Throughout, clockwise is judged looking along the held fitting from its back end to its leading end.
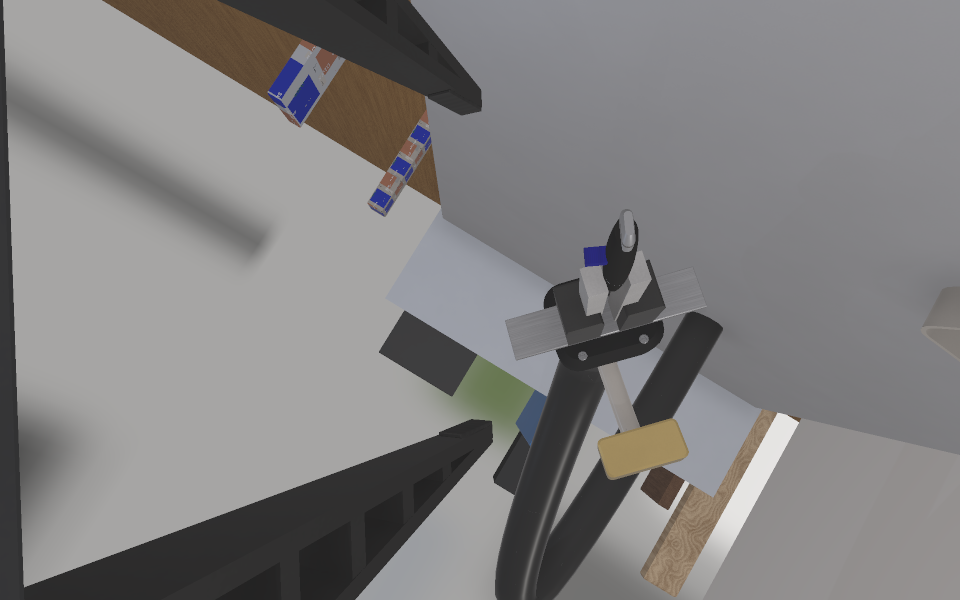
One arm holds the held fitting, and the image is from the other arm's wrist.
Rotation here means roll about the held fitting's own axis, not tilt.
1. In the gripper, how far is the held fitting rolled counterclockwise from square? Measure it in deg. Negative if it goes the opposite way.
11.9
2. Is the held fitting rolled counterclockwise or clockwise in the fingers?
counterclockwise
